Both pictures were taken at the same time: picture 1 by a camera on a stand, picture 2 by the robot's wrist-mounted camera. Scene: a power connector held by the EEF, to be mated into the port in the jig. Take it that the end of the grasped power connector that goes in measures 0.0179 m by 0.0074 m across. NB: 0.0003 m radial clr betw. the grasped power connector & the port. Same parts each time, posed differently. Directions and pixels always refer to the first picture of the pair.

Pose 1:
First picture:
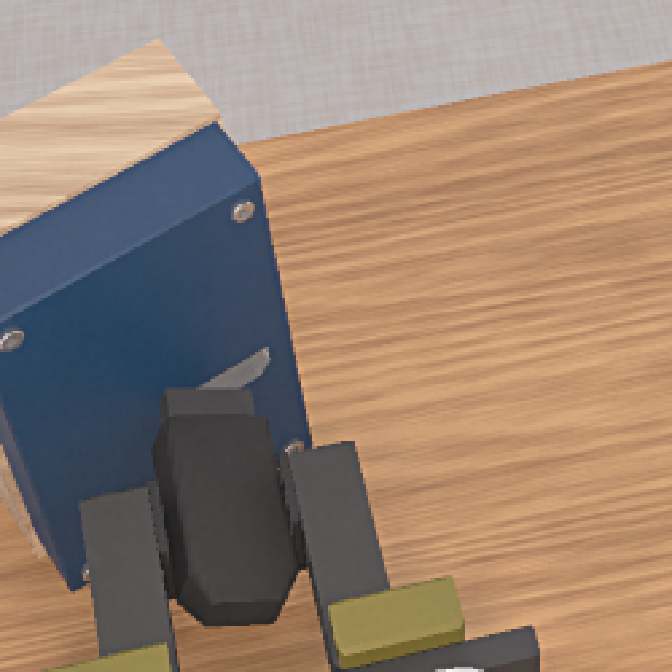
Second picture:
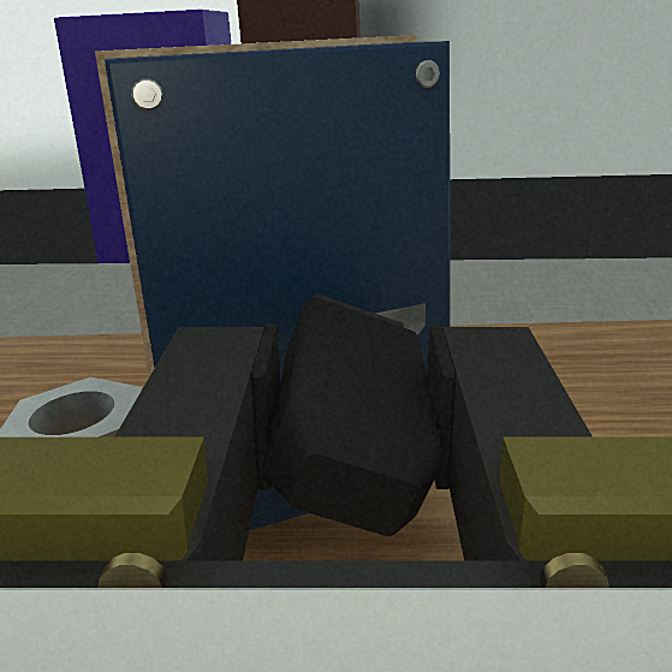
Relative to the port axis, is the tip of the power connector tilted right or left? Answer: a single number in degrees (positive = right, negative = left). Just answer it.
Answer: 20

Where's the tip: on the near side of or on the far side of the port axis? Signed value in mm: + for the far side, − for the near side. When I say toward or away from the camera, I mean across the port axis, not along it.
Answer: -5.6

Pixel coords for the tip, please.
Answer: (202,398)

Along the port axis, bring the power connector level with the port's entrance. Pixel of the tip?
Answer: (195,388)

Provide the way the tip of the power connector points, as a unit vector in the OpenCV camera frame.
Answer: [-0.24, -0.68, 0.69]

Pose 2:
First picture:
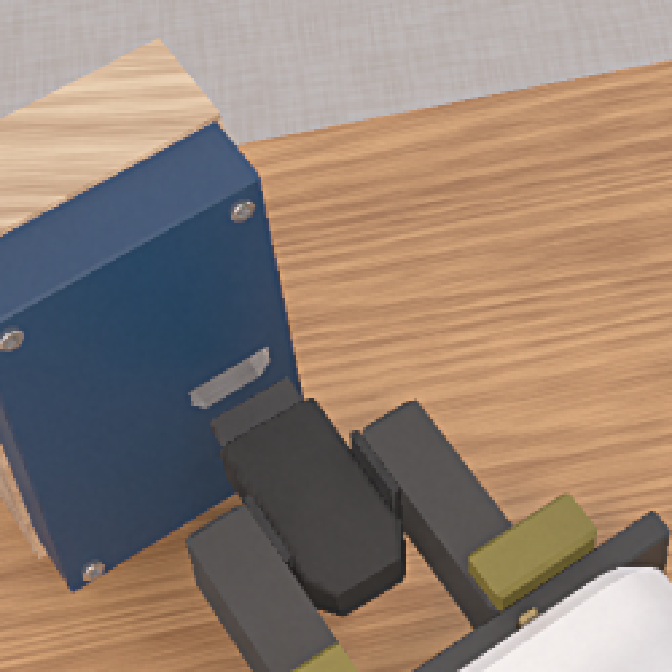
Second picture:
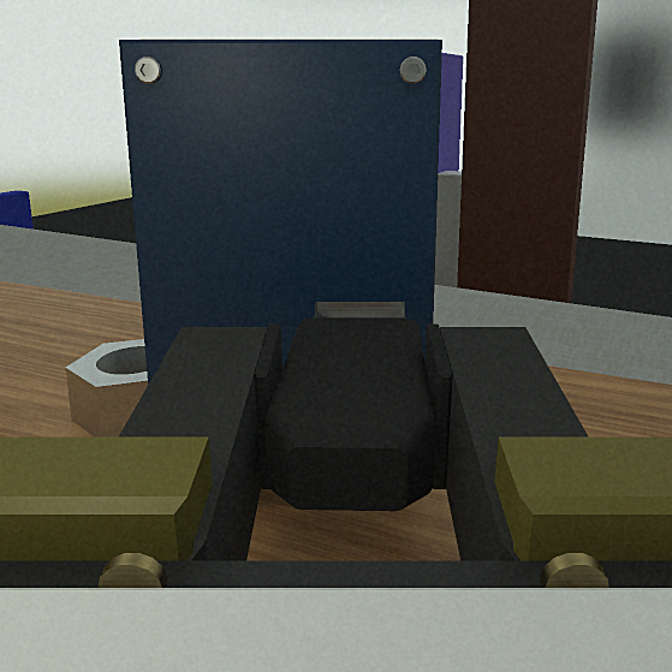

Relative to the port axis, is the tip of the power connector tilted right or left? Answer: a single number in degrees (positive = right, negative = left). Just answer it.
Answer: 2

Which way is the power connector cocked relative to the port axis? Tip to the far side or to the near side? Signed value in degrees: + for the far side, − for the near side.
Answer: 1

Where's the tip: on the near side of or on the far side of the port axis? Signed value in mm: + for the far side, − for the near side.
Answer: 0.1

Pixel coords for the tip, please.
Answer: (251,408)

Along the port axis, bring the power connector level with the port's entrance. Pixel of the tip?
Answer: (231,380)

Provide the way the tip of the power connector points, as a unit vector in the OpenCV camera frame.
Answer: [-0.53, -0.57, 0.63]

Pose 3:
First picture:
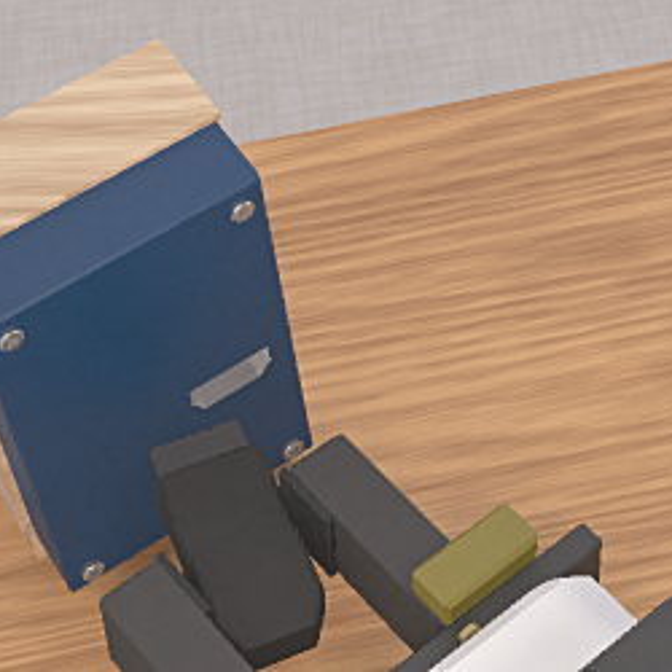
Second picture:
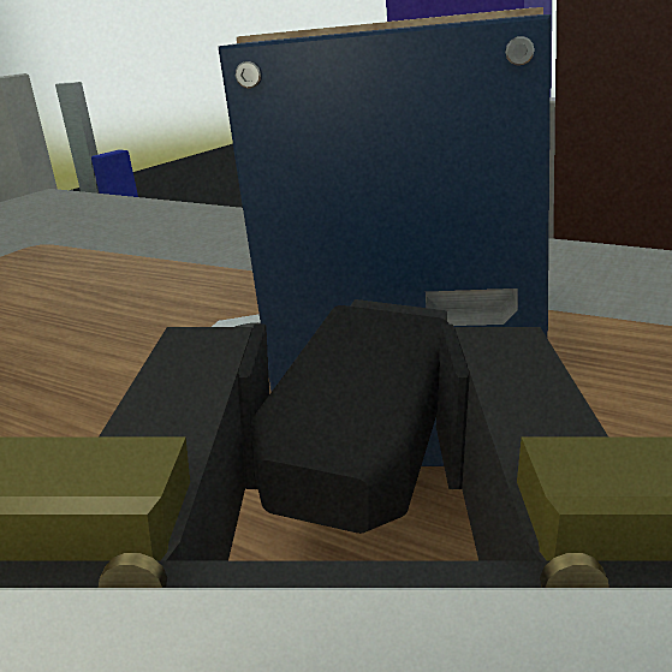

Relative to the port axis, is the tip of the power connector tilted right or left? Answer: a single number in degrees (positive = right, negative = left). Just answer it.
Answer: 10

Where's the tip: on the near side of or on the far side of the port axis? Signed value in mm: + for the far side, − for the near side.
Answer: -5.1

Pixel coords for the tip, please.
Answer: (195,443)

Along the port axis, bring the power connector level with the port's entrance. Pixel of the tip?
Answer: (170,408)

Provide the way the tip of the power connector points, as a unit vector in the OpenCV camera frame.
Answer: [-0.41, -0.63, 0.66]

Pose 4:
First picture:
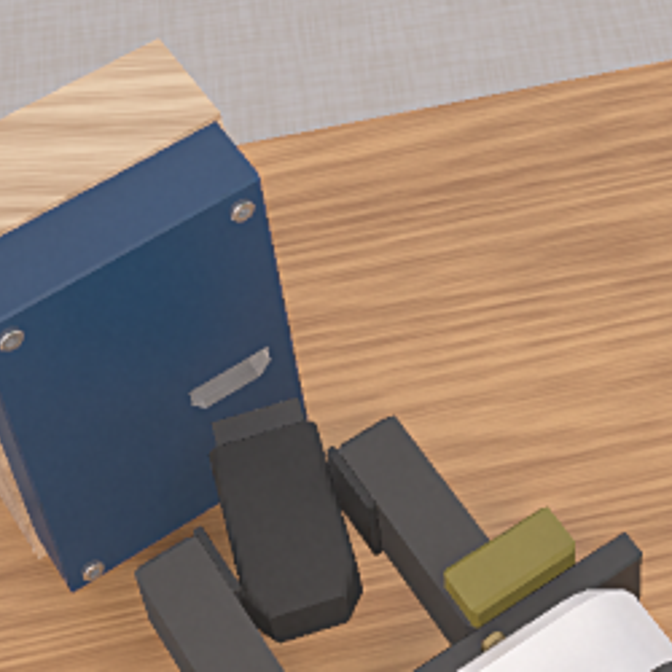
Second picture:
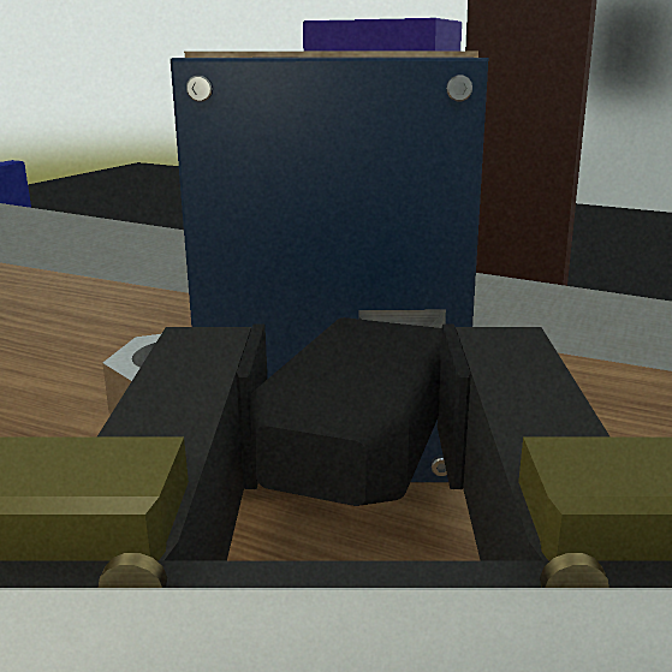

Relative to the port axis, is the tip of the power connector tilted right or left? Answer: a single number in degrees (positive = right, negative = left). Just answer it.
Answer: 16

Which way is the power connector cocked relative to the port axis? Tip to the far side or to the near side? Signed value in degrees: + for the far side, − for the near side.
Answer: 10

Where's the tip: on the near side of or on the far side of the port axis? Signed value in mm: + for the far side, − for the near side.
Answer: -2.9

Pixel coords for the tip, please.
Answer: (257,420)

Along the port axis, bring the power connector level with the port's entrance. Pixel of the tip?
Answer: (224,375)

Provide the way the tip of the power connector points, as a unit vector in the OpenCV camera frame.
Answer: [-0.28, -0.59, 0.76]
